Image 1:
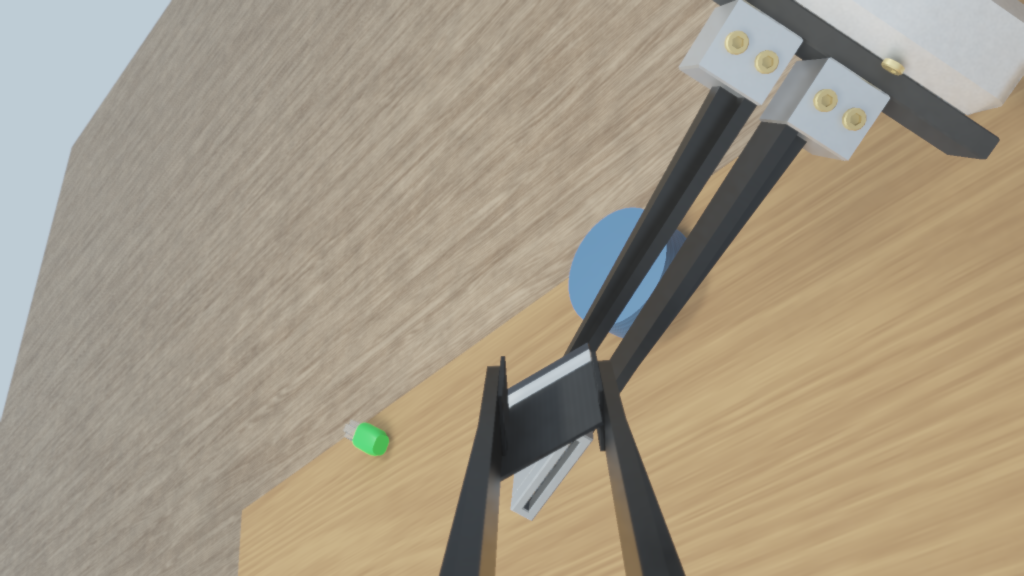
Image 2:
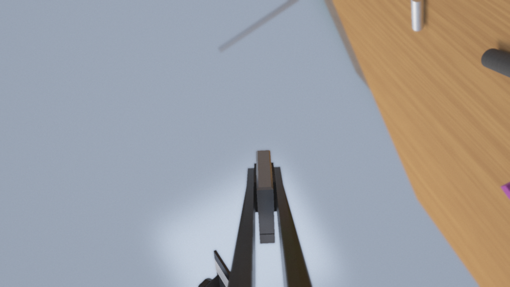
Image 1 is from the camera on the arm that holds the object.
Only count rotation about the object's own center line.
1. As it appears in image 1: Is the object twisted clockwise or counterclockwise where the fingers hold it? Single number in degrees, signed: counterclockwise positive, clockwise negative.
29.2
